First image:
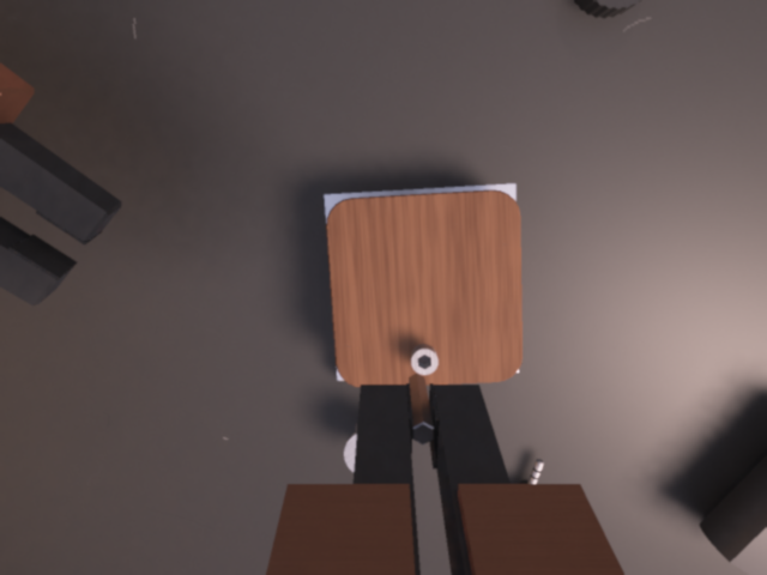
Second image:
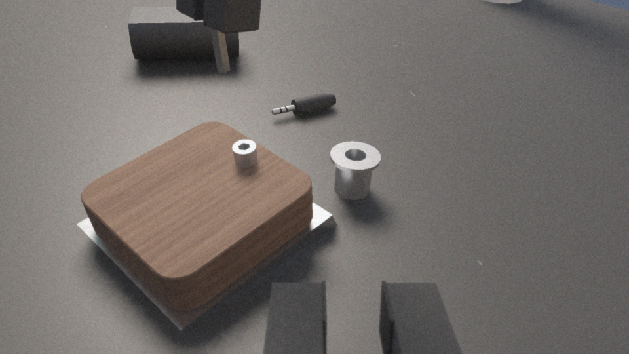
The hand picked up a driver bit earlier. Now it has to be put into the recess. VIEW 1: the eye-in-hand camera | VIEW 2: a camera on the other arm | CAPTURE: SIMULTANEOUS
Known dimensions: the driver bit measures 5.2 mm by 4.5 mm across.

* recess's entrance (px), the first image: [424, 362]
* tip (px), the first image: [416, 381]
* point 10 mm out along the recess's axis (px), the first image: [426, 370]
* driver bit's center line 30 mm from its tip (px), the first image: [422, 425]
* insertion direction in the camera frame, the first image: [0.04, -0.14, 0.99]
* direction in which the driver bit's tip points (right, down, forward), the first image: [0.03, -0.13, 0.99]
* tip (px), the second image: [223, 70]
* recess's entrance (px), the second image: [244, 146]
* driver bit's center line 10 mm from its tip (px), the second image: [219, 44]
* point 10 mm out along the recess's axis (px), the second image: [241, 126]
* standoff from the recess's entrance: 39.9 mm
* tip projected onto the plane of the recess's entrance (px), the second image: [237, 157]
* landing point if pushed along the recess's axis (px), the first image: [413, 344]

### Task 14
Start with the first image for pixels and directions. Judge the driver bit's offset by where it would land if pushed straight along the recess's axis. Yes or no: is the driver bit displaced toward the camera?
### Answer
Yes

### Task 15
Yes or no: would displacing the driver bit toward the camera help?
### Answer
No

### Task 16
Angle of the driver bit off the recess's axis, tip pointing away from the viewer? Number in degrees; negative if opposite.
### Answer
0

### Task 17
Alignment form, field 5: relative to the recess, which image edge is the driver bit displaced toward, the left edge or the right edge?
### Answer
Left edge

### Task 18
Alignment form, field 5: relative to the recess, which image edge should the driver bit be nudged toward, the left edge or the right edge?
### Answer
Right edge
